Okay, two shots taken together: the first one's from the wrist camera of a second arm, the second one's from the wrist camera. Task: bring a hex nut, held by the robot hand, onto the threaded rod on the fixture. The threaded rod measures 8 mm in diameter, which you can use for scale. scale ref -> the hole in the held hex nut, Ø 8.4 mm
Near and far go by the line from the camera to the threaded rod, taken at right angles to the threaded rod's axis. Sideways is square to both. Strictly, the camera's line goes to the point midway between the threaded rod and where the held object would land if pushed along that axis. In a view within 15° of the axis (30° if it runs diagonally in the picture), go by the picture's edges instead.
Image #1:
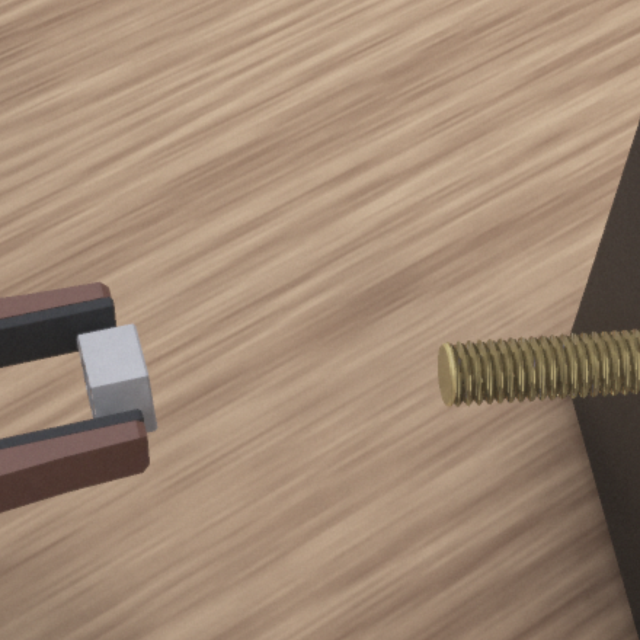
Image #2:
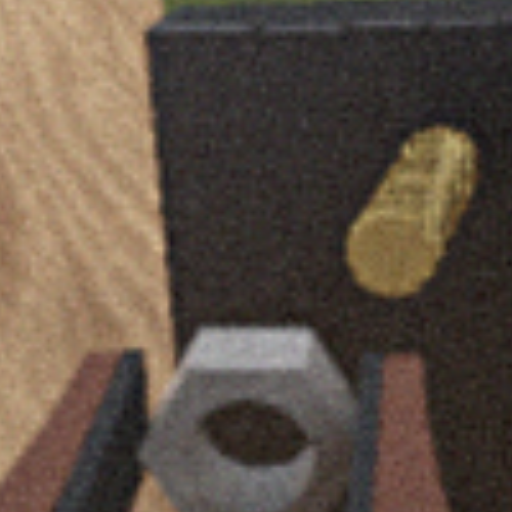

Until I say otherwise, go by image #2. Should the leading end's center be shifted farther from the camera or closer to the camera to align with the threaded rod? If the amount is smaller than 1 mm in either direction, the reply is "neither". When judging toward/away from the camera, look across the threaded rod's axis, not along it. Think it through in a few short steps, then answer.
Image #2: leading end at (259, 414), threaded rod at (390, 254)
Image #1: leading end at (144, 378), threaded rod at (444, 375)
Let g be the gap along the axis, d the offset away from image #2's camera, and s the offset to the right in image #2
s ≈ -2.2 mm
In image #2 it looks 14.1 mm out along the axis: 0.36 g + 0.93 d + 0.02 s = 14.1
In image #1 it looks 35.3 mm out along the axis: 0.98 g + 0.21 d - 0.01 s = 35.3
Solving: g = 35.7 mm, d = 1.4 mm
Final answer: closer
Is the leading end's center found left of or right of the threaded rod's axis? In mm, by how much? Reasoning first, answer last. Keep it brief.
Leading end at (259, 414), threaded rod at (390, 254)
Gap along the axis ≈ 35.8 mm
Pushed straight on, it lands at (360, 254)
Its miss has a component of 25.8 px left
Scale that way ≈ 11.55 px/mm
Offset = 25.8 / 11.55 = 2.2 mm
Final answer: left, 2.2 mm
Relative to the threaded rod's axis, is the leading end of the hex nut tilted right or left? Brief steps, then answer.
Leading end at (259, 414)
10 mm back along its center line: (244, 479)
If it were straight, that would be at (220, 475)
The difference has a component of 22.6 px right
At about 15.8 px/mm, that's 22.6 / 15.8 = 1.4 mm
Its tail end leans asin(1.4 / 10) = 8° that way, so its leading end points left
Final answer: left
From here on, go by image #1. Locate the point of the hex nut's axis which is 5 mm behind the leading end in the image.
(103, 386)
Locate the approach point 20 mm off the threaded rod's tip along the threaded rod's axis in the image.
(278, 386)
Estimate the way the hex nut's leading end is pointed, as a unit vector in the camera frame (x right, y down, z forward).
[0.97, -0.21, 0.13]
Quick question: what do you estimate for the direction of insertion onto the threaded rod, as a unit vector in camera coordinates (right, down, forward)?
[1.00, -0.07, 0.06]
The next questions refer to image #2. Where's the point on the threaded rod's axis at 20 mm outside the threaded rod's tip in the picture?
(343, 335)
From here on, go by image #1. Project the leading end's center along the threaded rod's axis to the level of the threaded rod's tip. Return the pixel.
(440, 357)
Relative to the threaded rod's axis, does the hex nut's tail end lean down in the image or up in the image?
down
